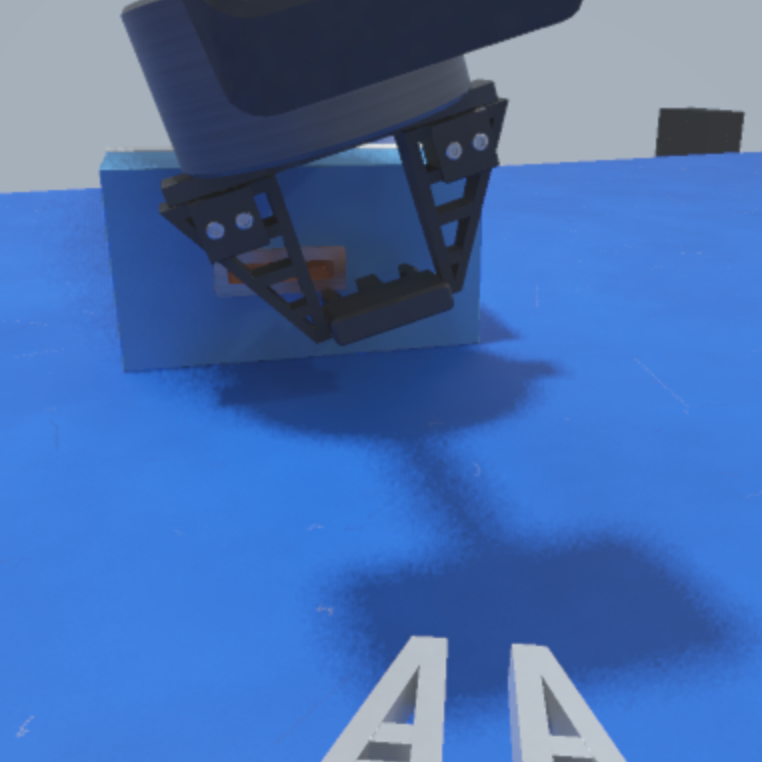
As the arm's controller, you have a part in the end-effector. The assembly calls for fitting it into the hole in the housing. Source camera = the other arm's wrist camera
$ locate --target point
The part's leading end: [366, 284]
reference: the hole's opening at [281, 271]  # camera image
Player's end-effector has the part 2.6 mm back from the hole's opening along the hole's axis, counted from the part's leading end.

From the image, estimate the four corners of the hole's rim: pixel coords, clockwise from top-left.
[226, 264], [333, 259], [334, 278], [228, 284]
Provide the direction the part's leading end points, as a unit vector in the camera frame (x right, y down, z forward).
[-0.31, -0.34, 0.89]
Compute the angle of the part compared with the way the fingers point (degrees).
90°
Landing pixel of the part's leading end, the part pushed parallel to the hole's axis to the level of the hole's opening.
[364, 282]
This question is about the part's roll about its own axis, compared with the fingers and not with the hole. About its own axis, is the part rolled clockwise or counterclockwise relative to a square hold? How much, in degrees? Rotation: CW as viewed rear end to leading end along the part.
clockwise, 2°
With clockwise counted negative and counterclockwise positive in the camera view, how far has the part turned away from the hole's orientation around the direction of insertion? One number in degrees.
+15°
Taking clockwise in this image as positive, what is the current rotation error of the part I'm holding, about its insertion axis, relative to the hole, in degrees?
-15°
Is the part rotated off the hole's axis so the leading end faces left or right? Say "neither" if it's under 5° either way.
neither
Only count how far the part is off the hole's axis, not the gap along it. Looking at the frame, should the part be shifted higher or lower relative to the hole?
Higher
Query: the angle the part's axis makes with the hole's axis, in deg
1°
